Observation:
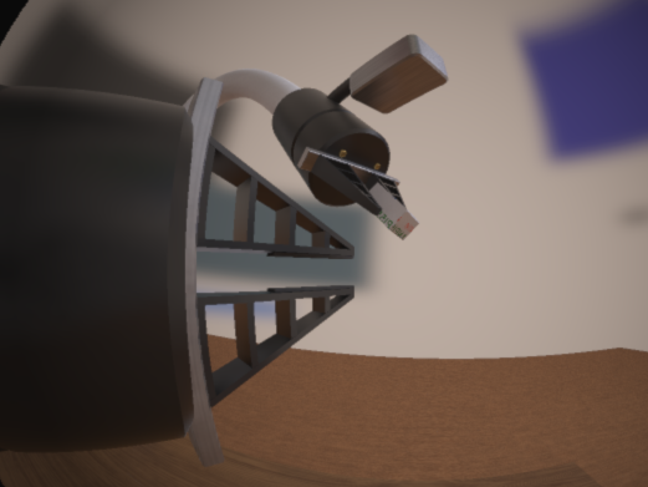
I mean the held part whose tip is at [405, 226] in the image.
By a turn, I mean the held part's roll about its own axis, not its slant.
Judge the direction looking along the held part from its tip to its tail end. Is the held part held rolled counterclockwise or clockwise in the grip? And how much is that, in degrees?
19° clockwise
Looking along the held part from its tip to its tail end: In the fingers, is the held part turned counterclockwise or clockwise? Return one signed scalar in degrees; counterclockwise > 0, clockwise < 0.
-19
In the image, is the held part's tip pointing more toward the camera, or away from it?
Toward
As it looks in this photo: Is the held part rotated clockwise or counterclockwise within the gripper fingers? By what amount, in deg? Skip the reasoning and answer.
19° clockwise
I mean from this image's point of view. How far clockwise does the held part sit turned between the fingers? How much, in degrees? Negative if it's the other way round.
+19
